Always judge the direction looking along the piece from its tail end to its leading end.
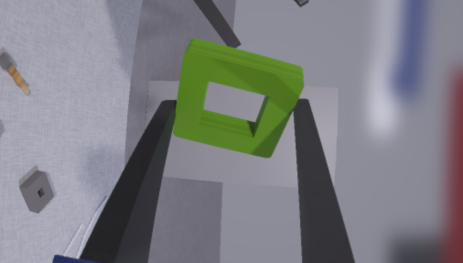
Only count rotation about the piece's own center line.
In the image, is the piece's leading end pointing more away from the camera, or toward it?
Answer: Away
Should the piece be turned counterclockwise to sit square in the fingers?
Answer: Yes
